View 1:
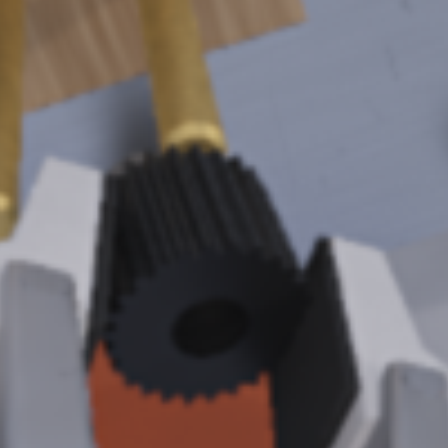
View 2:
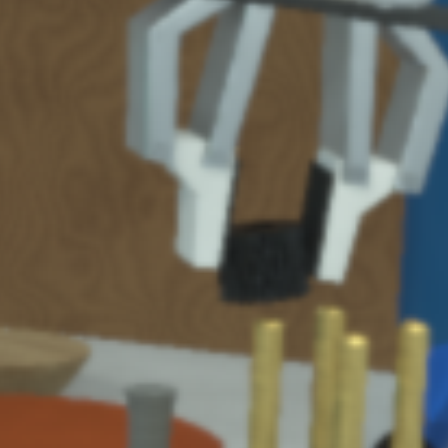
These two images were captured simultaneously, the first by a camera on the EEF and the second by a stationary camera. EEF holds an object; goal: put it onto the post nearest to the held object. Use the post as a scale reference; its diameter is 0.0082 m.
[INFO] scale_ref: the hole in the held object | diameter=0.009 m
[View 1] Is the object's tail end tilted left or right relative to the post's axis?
right
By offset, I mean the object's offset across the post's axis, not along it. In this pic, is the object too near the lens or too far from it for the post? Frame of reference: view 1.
Too far
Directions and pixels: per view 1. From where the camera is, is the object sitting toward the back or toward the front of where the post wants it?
back
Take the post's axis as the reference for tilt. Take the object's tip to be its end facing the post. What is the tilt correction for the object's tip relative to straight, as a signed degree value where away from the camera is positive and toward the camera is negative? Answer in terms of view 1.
+6°
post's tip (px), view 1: (195, 156)
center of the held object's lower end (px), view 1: (174, 224)
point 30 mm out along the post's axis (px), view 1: (226, 304)
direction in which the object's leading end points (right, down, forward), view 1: [-0.23, -0.66, 0.72]
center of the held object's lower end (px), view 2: (265, 295)
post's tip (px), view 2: (268, 320)
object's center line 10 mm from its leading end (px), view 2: (261, 259)
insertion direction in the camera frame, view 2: [-0.07, 0.97, 0.22]
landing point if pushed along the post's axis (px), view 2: (264, 314)
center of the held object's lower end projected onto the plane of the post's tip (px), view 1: (170, 201)
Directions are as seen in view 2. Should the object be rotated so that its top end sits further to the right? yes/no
yes
